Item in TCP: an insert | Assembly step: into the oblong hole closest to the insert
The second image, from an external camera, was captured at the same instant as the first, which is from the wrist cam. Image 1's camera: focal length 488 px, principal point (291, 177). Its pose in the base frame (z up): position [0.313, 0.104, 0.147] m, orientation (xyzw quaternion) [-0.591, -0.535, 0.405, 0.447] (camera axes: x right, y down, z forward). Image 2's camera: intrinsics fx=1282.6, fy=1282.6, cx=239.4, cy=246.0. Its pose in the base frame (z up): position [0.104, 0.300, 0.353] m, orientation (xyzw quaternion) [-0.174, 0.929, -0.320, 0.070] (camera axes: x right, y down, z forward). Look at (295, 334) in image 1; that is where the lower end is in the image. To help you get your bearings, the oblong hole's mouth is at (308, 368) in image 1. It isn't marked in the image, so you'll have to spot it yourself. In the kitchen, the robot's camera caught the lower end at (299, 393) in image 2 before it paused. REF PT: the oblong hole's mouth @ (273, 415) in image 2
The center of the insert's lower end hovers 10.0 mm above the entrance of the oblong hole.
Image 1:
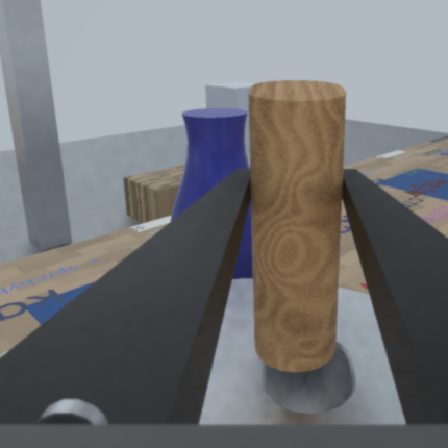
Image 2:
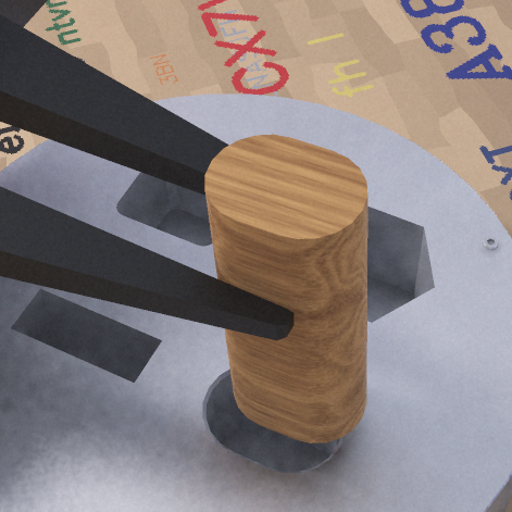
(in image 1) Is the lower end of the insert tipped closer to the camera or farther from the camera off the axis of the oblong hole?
farther
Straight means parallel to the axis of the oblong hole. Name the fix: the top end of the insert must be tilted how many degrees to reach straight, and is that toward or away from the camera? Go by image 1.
3 degrees away from the camera
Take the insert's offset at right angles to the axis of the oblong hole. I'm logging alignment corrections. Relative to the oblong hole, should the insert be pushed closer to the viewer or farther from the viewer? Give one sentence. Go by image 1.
It should be pushed closer to the viewer.
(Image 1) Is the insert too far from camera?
Yes
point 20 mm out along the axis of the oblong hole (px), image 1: (308, 318)
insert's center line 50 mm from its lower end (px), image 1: (296, 203)
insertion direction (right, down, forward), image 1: [0.00, 0.96, 0.27]
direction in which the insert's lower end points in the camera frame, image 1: [0.00, 0.94, 0.33]
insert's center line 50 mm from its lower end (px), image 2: (292, 283)
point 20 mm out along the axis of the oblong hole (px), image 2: (274, 378)
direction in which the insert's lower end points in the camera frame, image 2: [0.07, 0.64, 0.77]
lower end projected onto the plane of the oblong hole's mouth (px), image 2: (299, 411)
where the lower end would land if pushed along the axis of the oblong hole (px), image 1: (295, 358)
